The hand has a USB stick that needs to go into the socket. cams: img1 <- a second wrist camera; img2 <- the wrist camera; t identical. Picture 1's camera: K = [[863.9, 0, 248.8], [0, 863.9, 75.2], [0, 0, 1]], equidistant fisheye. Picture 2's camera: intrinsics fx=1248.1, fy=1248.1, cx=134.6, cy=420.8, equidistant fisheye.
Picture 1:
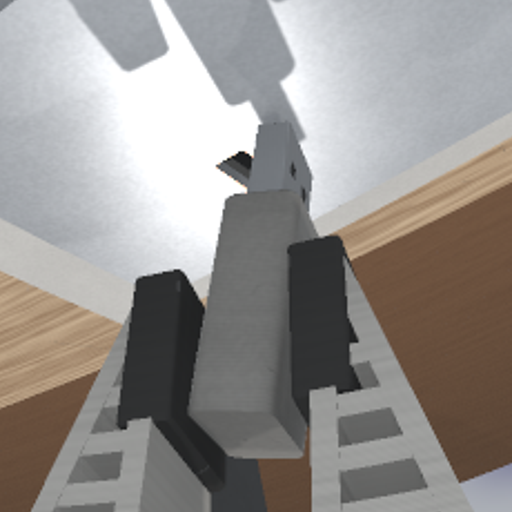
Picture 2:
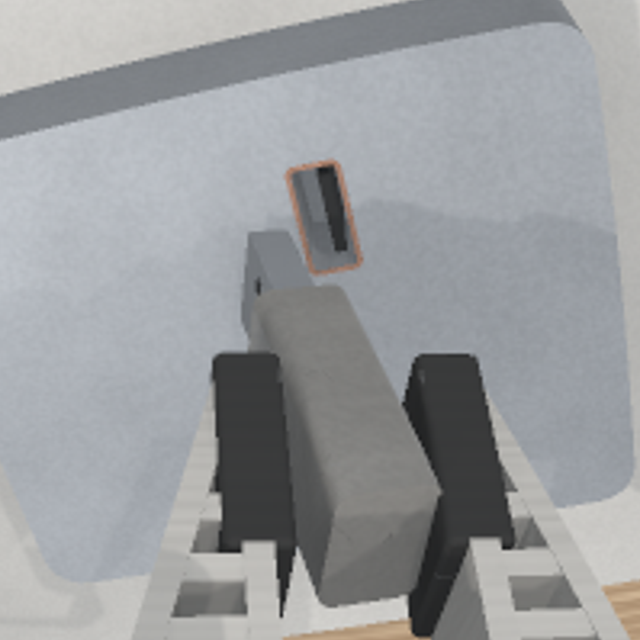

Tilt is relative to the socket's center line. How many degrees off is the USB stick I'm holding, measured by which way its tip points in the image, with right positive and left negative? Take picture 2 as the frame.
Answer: -16°
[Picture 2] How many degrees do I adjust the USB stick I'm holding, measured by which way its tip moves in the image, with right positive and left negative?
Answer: 16°
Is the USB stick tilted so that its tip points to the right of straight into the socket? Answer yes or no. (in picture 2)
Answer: no
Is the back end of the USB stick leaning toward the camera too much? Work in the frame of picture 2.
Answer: No
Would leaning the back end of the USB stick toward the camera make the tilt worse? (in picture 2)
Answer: No
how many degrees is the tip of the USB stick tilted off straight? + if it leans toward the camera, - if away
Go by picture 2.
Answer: +8°
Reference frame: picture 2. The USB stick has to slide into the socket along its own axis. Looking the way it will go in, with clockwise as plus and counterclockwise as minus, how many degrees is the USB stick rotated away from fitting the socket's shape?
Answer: +18°
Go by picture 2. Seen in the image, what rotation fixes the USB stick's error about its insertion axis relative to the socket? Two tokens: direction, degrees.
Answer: anticlockwise 18
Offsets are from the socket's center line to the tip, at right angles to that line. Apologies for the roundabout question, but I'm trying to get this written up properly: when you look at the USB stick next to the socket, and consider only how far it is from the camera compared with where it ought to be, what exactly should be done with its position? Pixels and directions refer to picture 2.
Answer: Move it closer to the camera
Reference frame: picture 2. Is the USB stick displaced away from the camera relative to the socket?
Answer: Yes
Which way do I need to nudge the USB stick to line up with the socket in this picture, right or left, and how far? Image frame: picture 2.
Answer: Right, 7 mm
